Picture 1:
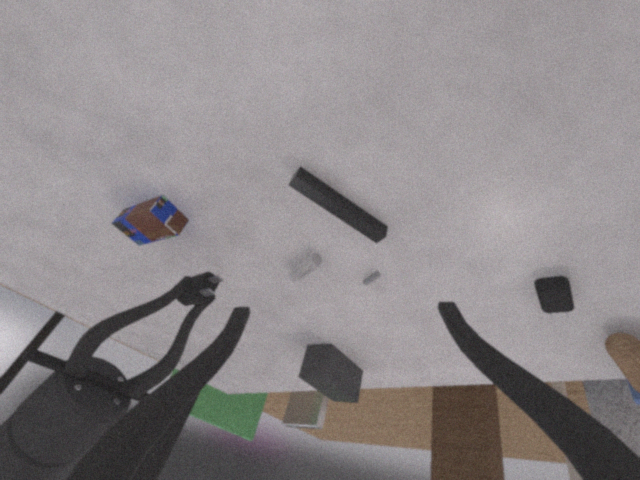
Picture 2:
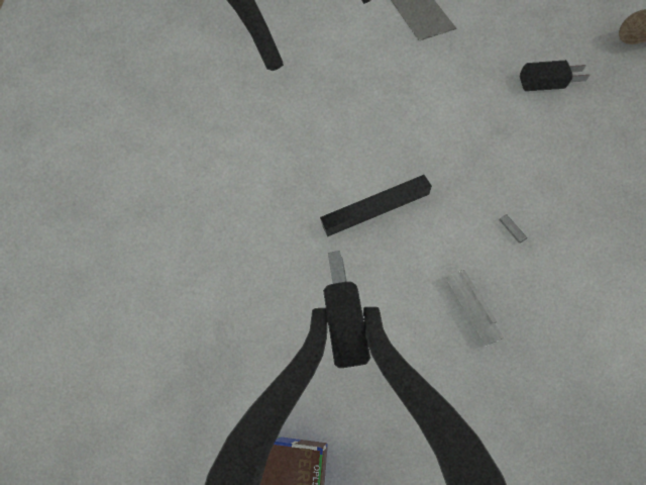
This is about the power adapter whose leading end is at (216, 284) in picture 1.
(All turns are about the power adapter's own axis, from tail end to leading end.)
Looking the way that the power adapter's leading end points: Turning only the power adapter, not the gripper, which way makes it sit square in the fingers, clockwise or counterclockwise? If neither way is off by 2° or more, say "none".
Clockwise

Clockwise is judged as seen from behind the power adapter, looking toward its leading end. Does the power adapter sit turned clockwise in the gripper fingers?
No
